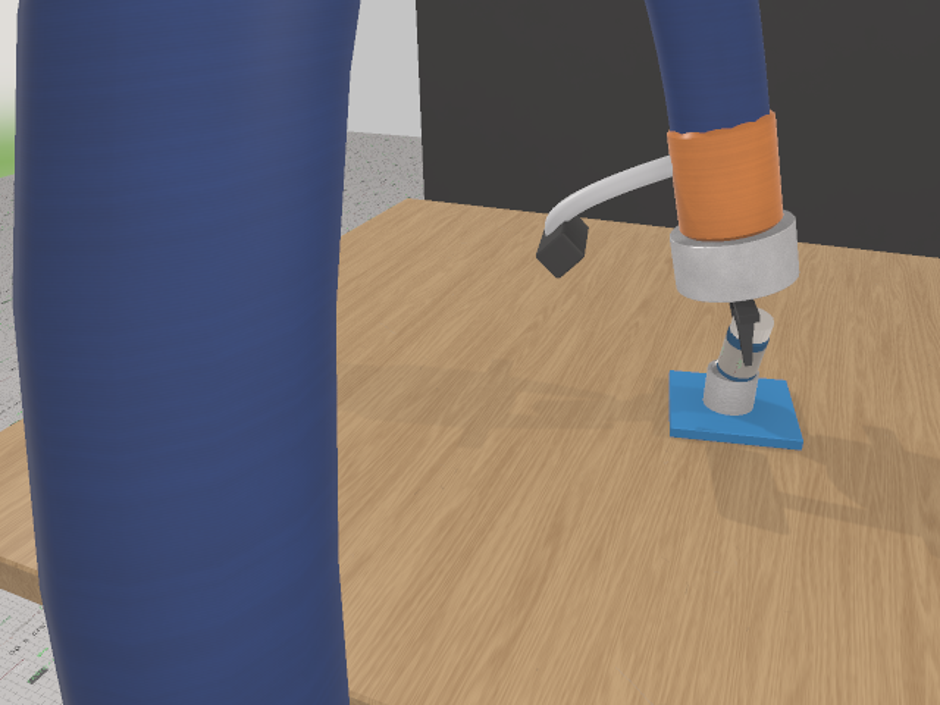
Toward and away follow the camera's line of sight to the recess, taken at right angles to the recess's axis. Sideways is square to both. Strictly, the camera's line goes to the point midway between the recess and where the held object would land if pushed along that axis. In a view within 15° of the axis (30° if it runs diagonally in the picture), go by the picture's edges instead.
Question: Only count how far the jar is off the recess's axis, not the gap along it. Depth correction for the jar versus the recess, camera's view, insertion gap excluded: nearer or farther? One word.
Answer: farther

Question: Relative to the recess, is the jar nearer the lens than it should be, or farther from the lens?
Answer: Nearer

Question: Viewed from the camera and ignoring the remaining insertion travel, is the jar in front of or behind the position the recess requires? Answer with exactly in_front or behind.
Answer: in_front

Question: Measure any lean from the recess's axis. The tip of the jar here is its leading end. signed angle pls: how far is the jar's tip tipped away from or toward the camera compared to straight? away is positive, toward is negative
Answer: +12.0°

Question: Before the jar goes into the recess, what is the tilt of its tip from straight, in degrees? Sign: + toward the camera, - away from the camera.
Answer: -12.0°

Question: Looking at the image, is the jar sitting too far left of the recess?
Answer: No

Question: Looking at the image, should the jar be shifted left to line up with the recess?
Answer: Yes

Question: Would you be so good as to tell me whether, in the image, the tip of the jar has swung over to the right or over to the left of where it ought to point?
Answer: It has swung 7.4° over to the left.
